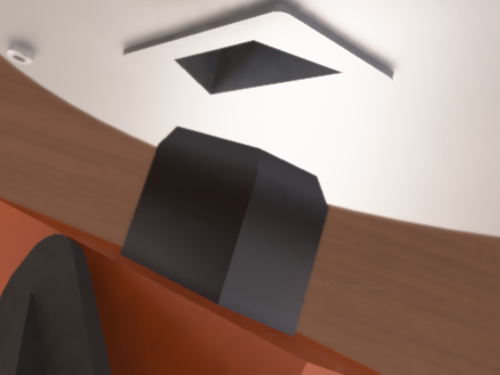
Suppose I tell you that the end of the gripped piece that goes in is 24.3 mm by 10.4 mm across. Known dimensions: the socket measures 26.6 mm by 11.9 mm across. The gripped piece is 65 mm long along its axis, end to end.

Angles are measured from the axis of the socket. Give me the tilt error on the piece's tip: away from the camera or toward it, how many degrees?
Toward the camera, 9°
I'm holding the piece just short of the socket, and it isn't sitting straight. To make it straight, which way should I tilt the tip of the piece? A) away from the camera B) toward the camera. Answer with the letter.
A
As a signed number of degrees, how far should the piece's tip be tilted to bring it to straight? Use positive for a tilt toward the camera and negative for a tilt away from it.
-9°
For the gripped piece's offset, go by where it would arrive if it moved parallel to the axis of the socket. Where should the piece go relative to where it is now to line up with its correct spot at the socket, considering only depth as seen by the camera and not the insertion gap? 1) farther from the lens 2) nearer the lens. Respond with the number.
1
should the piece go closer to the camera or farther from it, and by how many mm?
farther from the camera, 2.4 mm
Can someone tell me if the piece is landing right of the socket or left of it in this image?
It's landing right of it.
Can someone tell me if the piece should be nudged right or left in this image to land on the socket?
It should be nudged left.
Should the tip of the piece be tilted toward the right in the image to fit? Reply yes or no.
no
